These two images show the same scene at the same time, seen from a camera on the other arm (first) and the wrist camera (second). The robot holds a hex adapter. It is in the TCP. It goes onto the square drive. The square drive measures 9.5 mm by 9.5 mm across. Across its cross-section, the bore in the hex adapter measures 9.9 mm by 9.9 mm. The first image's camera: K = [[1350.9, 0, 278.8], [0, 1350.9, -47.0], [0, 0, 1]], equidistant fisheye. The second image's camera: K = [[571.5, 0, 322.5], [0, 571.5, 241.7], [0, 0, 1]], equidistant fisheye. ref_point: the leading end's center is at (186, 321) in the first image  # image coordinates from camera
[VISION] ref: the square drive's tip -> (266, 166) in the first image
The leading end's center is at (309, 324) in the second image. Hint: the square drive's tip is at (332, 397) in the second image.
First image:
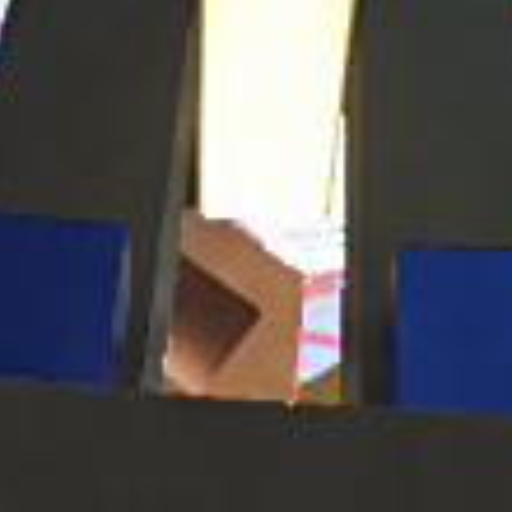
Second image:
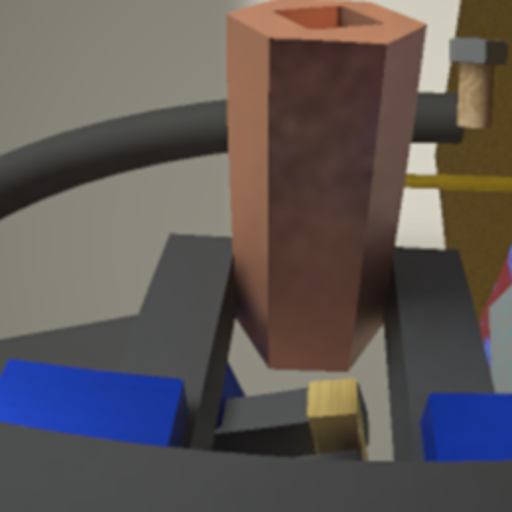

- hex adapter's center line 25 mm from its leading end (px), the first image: (175, 389)
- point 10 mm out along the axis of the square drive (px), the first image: (261, 239)
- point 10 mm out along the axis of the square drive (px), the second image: (324, 360)
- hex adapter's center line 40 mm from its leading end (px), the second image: (323, 85)
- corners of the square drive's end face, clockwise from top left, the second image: (309, 381), (355, 377), (356, 413), (307, 417)
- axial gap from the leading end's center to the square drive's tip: 24.0 mm
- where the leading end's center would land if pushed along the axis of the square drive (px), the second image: (330, 420)
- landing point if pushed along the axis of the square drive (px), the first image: (183, 163)
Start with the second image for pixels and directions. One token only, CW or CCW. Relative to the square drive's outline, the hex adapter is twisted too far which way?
CCW
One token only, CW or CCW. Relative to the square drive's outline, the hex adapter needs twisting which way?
CW
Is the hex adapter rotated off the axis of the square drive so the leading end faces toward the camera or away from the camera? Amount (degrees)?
away, 6°
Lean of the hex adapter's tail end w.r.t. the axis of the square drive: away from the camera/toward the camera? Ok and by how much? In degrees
toward, 6°
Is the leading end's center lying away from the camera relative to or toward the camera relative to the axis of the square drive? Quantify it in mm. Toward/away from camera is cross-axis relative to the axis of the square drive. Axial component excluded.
toward, 5.9 mm
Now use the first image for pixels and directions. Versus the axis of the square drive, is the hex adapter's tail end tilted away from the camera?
yes
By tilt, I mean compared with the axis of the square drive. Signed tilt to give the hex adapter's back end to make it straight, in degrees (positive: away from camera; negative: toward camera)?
-12°
